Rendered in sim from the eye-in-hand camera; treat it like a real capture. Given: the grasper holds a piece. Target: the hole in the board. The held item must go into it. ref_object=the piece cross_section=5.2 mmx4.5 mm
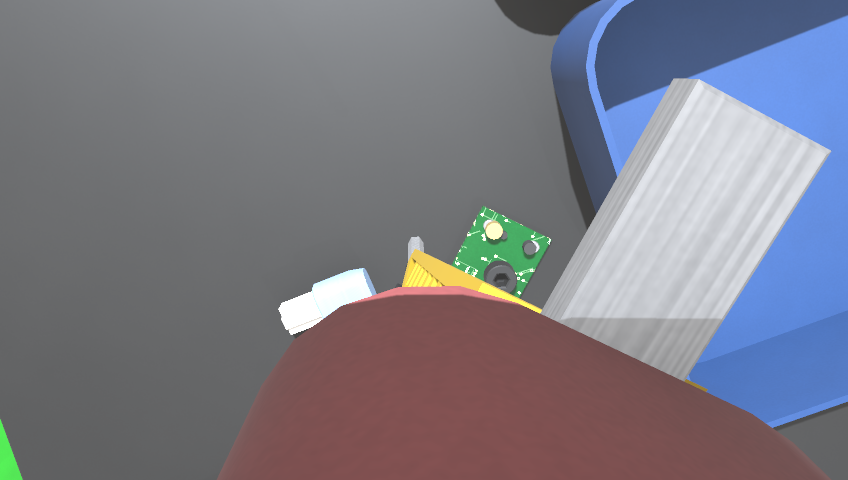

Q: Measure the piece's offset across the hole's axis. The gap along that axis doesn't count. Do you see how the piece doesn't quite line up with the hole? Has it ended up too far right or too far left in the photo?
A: It's ended up too far left.
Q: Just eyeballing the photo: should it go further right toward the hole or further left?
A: It should go further right.
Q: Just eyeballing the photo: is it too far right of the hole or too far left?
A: It's too far left.
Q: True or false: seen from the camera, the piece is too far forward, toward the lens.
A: True
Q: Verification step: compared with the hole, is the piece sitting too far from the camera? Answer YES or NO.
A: NO
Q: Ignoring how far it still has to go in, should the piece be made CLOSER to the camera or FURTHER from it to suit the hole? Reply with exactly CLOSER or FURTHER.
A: FURTHER
